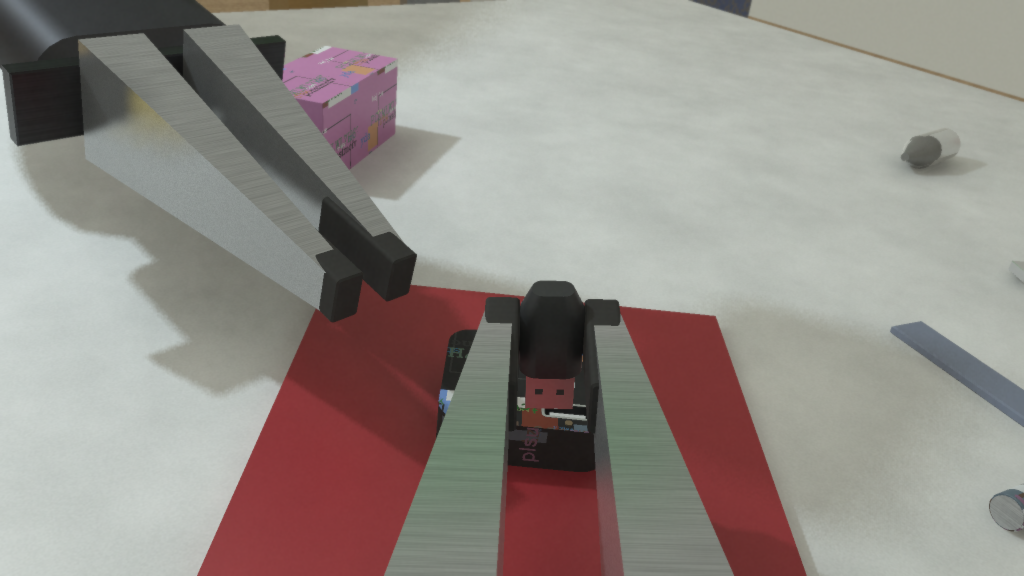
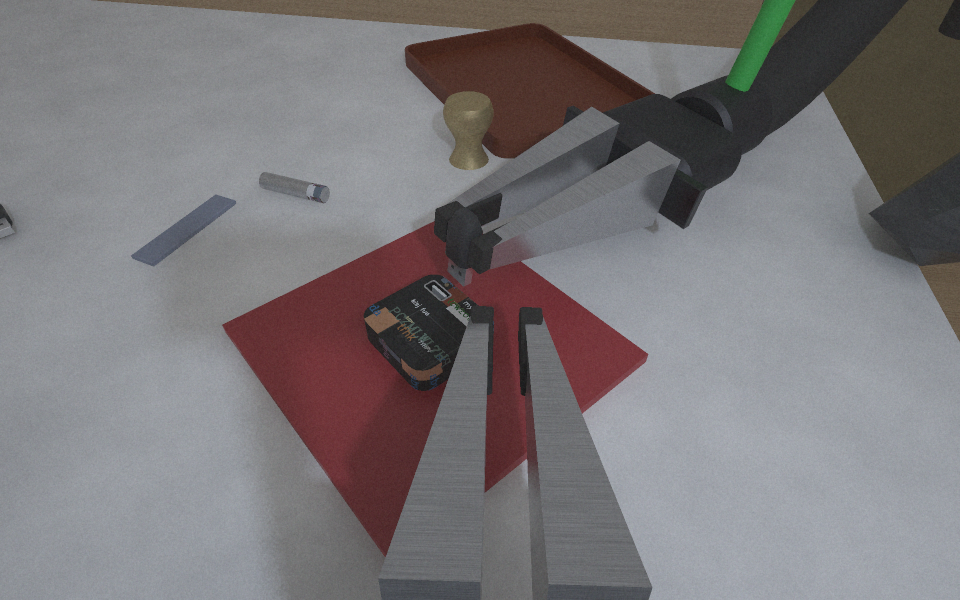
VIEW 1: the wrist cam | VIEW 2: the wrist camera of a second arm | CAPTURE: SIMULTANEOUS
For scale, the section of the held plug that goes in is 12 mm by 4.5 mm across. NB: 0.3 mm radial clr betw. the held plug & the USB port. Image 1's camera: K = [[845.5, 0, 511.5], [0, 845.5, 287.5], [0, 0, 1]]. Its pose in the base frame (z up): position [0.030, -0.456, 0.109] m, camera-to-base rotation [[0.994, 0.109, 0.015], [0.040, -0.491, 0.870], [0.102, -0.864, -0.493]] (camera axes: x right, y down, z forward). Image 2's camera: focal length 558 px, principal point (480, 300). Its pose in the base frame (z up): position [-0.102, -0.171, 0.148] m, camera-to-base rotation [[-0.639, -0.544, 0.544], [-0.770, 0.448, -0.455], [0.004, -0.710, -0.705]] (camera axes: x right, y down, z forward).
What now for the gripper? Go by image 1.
Swing the held plug's rear end 5° right and 4° farther from the camera, pivoting on its lower end. Shift the held plug 5.2 mm right and 8.6 mm farther from the camera. Then slide it straight in.
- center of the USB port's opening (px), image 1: (567, 411)
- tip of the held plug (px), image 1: (548, 403)
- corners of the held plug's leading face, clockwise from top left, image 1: (525, 396), (572, 398), (572, 409), (525, 408)
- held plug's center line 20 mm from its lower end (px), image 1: (551, 340)
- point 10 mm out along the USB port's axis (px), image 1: (573, 380)
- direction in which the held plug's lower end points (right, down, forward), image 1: [-0.01, 0.83, 0.55]
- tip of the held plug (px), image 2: (459, 277)
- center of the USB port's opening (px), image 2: (437, 290)
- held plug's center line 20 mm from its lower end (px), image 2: (463, 243)
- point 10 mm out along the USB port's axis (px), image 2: (436, 274)
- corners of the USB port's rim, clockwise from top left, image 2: (425, 285), (433, 280), (450, 295), (441, 300)
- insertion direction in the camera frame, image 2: [0.00, 0.71, 0.70]
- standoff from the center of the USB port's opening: 8.0 mm
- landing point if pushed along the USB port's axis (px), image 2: (459, 289)
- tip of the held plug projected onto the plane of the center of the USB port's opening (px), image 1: (544, 427)
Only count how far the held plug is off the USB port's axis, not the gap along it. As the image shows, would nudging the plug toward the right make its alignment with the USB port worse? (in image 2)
Yes
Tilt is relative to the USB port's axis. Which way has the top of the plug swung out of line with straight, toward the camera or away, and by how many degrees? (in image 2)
Toward the camera, 2°
